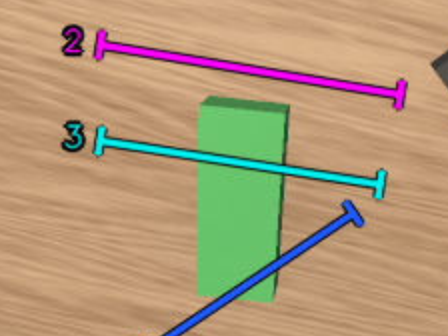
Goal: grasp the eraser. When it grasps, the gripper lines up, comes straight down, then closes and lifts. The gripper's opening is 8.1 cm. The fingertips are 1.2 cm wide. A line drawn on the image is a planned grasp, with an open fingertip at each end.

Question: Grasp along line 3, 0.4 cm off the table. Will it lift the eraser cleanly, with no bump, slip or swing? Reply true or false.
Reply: true
